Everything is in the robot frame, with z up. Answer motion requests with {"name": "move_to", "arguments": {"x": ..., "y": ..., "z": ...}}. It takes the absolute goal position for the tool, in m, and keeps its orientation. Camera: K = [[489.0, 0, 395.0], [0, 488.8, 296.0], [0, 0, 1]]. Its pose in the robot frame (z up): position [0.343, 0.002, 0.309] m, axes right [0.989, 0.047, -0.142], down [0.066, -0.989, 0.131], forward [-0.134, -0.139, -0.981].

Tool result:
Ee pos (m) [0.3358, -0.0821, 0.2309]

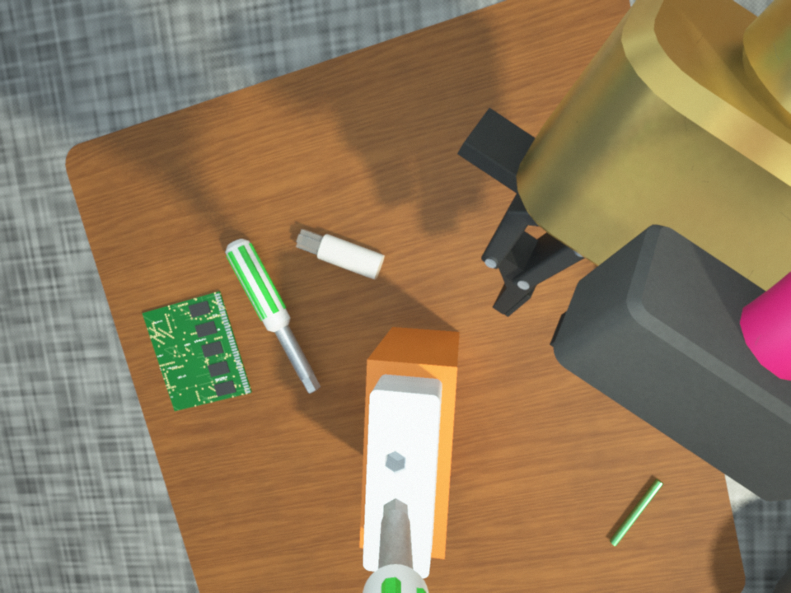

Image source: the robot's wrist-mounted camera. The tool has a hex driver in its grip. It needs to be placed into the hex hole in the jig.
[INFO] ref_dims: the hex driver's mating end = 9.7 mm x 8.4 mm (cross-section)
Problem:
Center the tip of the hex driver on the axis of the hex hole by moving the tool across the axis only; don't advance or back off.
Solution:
{"name": "move_to", "arguments": {"x": 0.3294, "y": -0.0861, "z": 0.2309}}

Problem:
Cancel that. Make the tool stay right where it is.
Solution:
{"name": "move_to", "arguments": {"x": 0.3358, "y": -0.0821, "z": 0.2309}}
